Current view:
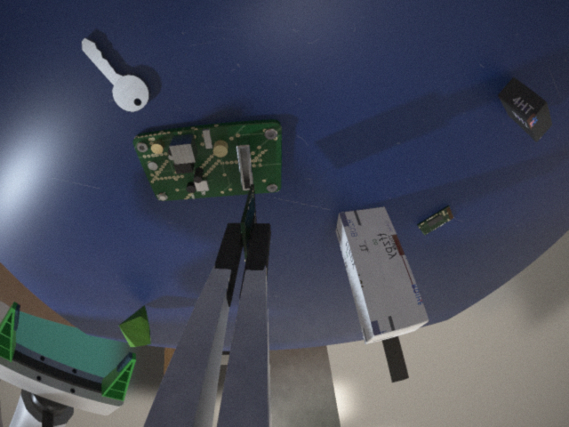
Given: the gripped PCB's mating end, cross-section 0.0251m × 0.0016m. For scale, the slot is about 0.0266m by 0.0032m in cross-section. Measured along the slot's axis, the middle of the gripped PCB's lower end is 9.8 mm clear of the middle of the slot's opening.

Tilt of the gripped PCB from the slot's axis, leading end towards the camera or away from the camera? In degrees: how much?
away, 17°
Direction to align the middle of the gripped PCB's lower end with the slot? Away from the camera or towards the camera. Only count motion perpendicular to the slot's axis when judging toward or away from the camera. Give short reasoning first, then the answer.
Leading end at (254, 205), slot at (245, 169)
Gap along the axis ≈ 9.8 mm
Pushed straight in, it lands at (253, 192)
Its miss has a component of 22.5 px away from the camera
Scale that way ≈ 1.4 px/mm
Offset = 22.5 / 1.4 = 16.1 mm
=> towards
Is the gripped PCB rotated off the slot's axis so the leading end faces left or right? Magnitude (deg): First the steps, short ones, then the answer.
Leading end at (254, 205)
30 mm back along its center line: (246, 242)
If it were straight, that would be at (256, 255)
The difference has a component of 9.9 px left
At about 2.29 px/mm, that's 9.9 / 2.29 = 4.3 mm
Its rear end leans asin(4.3 / 30) = 8° that way, so its leading end points right
=> right, 8°
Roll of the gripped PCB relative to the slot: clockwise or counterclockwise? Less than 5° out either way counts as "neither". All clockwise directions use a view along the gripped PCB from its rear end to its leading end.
neither
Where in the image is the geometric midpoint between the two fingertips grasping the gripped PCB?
(249, 228)
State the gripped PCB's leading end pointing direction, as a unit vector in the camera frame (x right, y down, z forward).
[0.01, -0.51, 0.86]
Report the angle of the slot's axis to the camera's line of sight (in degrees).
40°
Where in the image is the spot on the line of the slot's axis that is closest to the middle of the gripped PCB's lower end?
(245, 183)
